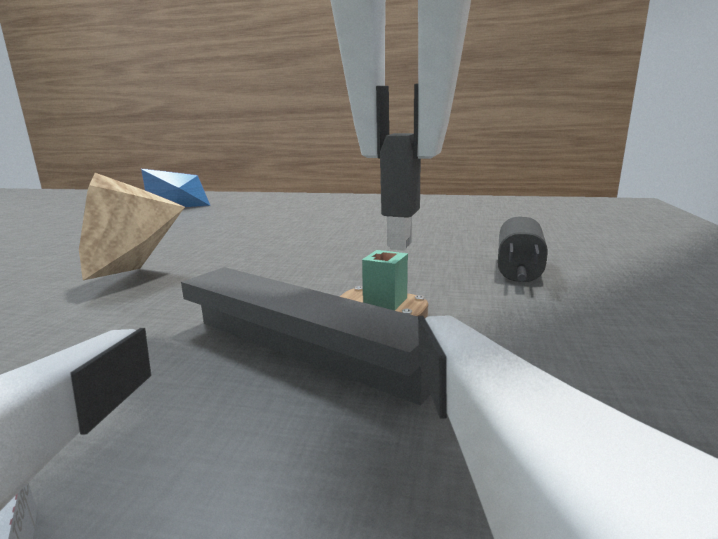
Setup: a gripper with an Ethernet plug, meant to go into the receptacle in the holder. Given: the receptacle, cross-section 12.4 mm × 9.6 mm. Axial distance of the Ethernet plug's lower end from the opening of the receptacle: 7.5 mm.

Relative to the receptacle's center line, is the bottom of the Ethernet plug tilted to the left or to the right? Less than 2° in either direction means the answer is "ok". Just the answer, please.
ok
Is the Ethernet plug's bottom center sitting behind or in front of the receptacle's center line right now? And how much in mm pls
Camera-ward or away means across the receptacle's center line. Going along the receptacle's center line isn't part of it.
In front, 9 mm
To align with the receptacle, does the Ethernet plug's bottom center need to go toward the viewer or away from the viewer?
Away
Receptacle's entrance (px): (385, 256)
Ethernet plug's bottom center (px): (401, 246)
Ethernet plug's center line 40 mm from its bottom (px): (400, 151)
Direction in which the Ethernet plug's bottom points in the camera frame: [0.04, 0.93, 0.36]
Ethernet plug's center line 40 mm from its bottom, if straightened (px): (402, 151)
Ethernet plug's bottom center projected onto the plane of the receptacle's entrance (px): (400, 262)
